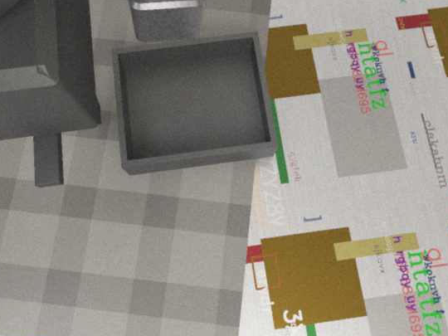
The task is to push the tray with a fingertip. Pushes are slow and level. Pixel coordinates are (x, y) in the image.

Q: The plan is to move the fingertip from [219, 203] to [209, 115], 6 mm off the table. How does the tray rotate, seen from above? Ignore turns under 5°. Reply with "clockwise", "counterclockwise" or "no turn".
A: counterclockwise

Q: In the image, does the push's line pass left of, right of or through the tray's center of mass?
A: Right of it

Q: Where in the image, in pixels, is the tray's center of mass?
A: [194, 105]
